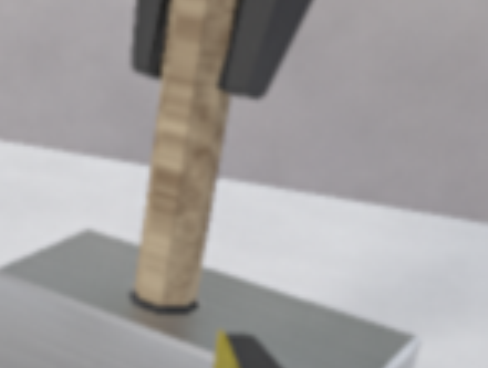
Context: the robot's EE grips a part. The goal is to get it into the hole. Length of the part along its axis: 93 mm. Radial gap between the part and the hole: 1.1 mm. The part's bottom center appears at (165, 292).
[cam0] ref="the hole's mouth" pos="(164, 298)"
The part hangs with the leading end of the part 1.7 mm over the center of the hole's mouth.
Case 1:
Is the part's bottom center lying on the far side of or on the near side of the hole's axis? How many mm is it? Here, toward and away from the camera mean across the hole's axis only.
0.0 mm

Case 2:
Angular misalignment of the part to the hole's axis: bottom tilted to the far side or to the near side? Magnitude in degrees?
0 deg

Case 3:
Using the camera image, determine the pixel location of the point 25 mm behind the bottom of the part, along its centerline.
(179, 199)

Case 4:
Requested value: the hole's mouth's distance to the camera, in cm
22.9 cm

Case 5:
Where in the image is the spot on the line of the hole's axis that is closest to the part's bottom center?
(165, 292)

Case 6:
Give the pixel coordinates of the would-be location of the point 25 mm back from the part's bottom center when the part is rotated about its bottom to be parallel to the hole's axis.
(178, 198)

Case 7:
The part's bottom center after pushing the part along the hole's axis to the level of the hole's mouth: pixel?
(164, 298)

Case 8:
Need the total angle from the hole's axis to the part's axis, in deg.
0
